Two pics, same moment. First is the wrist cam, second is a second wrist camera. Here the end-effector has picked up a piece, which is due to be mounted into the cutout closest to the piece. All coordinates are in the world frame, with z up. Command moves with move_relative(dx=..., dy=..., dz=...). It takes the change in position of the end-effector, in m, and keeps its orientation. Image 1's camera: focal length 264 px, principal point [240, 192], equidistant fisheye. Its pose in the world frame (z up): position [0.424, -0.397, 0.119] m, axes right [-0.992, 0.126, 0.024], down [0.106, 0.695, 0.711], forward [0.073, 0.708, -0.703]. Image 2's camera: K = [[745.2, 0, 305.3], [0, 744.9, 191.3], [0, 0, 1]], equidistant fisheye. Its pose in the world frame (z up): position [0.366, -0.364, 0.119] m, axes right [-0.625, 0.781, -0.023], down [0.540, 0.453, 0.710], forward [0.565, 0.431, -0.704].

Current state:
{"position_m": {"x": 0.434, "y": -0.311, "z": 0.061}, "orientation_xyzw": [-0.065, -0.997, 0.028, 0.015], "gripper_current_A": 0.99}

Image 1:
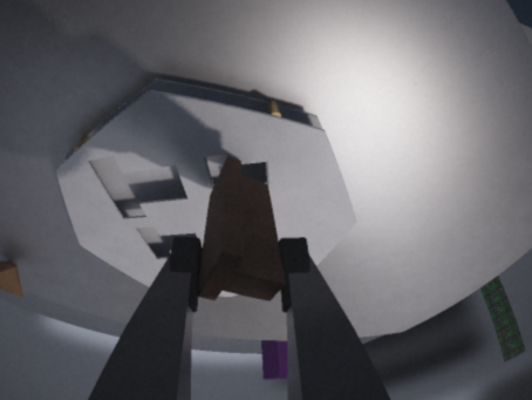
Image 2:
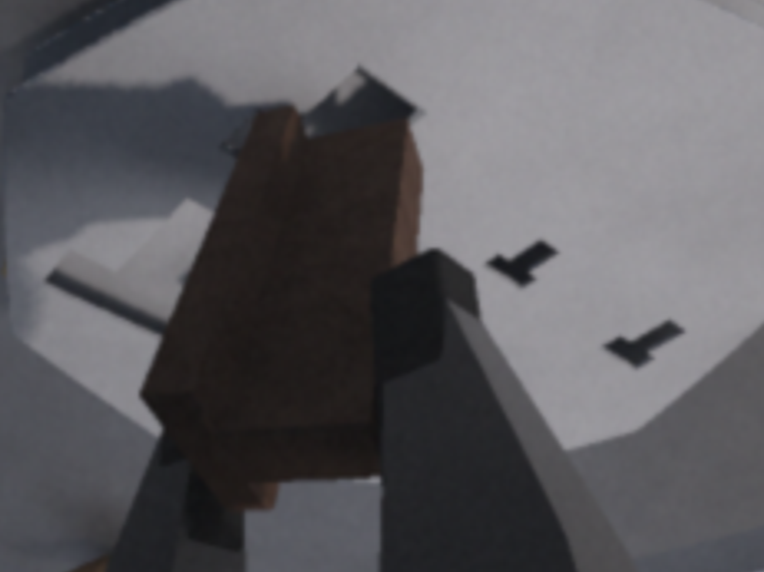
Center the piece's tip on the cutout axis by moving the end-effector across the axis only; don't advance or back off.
move_relative(dx=0.001, dy=-0.002, dz=0.000)
